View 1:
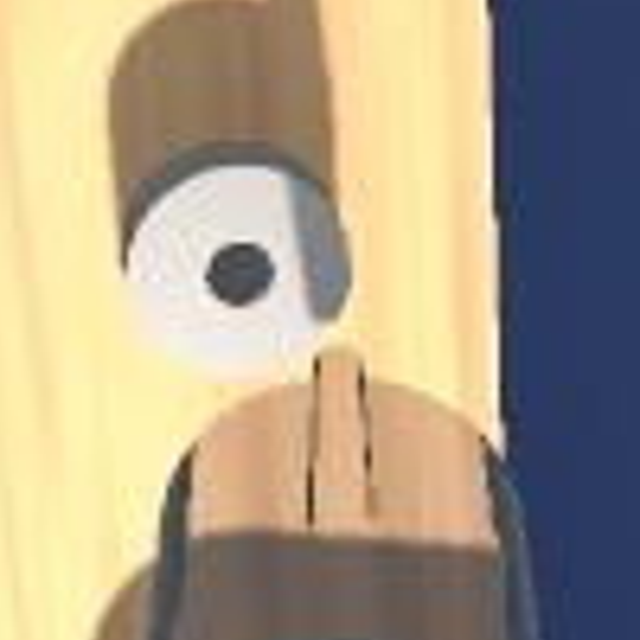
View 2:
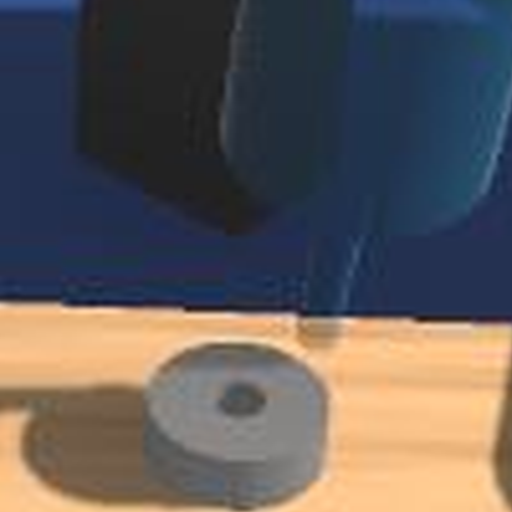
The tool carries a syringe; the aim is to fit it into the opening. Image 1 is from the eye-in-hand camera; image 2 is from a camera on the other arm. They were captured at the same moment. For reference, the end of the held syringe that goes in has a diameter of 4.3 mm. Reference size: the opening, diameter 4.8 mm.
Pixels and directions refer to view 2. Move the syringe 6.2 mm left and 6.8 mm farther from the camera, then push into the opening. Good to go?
Not yet. That move goes the wrong way. Swing the syringe's back end 4° left and 9° farther from the camera, pivoting on its leading end. Move the syringe 6.2 mm left and 6.8 mm closer to the camera. Then push it straight in.
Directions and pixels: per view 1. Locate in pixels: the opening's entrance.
(240, 274)
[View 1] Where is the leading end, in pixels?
(338, 365)
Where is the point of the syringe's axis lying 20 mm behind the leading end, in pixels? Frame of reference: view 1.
(340, 507)
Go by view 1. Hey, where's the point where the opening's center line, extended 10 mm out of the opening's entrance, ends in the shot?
(259, 328)
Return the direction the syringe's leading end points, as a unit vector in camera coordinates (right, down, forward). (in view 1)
[-0.01, -0.46, 0.89]
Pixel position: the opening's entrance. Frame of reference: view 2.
(239, 399)
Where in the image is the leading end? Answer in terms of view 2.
(316, 337)
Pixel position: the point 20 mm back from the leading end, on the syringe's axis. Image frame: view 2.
(350, 174)
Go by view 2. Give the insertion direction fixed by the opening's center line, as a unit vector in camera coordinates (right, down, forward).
[-0.08, 0.85, 0.51]
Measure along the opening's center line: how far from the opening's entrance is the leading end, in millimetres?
2.2 mm
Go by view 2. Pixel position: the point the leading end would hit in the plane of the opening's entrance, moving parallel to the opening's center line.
(314, 357)
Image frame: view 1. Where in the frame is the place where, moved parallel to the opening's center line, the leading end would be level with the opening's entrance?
(333, 353)
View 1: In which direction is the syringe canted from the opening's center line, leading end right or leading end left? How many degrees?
10° right
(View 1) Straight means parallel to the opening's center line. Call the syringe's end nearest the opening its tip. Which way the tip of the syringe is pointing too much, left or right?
It points too much to the right.
